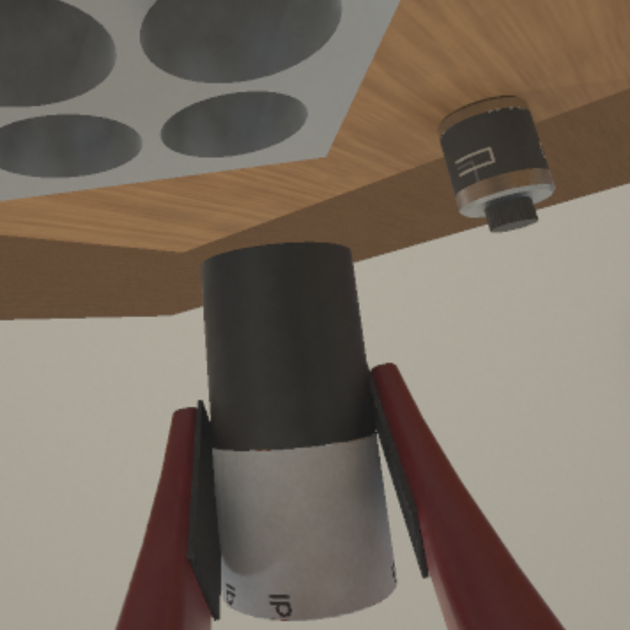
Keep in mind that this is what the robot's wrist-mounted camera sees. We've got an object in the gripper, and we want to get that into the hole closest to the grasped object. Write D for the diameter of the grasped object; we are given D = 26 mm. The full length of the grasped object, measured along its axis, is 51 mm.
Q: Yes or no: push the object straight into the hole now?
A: No. Swing the object's tail end 5° right, pivoting on its tip. Move the object 3.1 mm left and 2.3 mm away from the camera. Then guide it straight in.
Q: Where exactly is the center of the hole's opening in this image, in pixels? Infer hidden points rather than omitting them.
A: (234, 128)
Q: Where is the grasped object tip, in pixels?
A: (275, 258)
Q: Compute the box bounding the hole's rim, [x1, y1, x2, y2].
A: [160, 91, 307, 157]
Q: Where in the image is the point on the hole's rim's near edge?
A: (227, 93)
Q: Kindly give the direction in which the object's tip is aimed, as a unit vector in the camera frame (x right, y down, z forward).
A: [-0.09, -0.96, 0.27]
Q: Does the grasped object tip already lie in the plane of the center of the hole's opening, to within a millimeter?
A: no
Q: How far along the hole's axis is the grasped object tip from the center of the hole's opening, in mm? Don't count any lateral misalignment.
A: 26.4 mm
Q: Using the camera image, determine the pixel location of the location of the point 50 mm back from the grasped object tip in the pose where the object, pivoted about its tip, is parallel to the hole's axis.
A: (335, 584)
